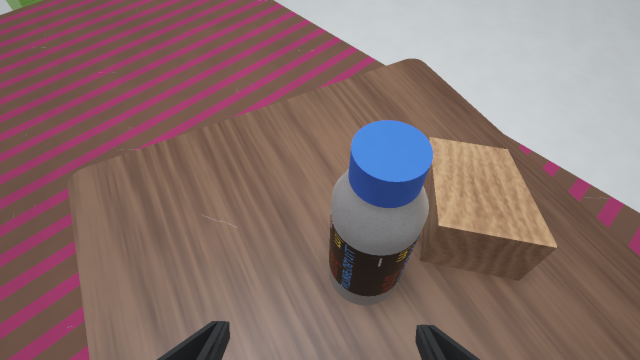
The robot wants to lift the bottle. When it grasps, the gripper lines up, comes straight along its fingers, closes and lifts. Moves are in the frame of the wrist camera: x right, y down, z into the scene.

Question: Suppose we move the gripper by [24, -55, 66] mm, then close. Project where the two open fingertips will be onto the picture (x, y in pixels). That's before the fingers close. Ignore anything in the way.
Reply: [322, 138] and [430, 140]

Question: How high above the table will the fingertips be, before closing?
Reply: 85 mm

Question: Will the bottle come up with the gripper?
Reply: Yes

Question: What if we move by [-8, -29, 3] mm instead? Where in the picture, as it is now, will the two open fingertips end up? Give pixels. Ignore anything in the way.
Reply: [201, 211] and [381, 214]

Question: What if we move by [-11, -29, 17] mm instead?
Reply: [207, 208] and [364, 210]

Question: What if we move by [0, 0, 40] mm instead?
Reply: [257, 283] and [386, 286]

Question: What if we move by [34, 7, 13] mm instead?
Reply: [360, 335] and [523, 338]

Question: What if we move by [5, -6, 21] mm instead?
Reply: [263, 281] and [415, 284]

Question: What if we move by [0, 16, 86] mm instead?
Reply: [273, 289] and [369, 290]

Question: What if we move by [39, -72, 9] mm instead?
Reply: [382, 51] and [552, 52]
